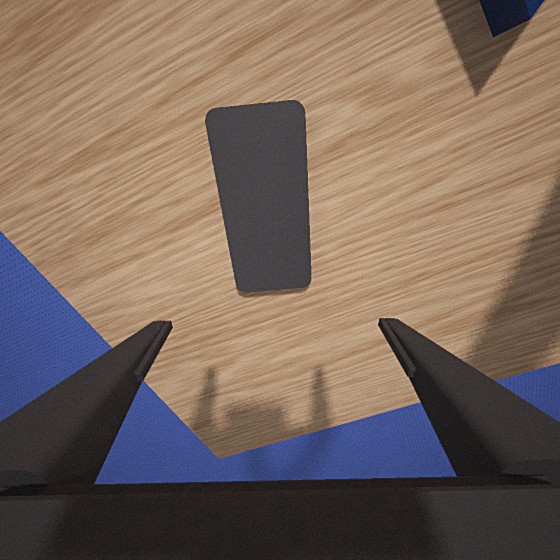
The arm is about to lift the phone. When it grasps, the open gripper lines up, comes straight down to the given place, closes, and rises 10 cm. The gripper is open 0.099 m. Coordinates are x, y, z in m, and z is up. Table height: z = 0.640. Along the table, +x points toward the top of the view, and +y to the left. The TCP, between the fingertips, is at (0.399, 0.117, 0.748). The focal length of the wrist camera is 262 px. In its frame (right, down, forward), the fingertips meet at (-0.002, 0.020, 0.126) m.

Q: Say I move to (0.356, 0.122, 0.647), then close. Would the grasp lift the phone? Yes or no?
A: No

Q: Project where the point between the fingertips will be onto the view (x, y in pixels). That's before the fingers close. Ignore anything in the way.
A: (269, 293)

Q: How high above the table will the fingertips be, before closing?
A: 0.007 m

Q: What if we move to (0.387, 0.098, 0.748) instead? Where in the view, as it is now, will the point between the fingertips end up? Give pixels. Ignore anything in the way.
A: (313, 341)

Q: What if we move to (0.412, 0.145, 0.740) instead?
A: (217, 290)
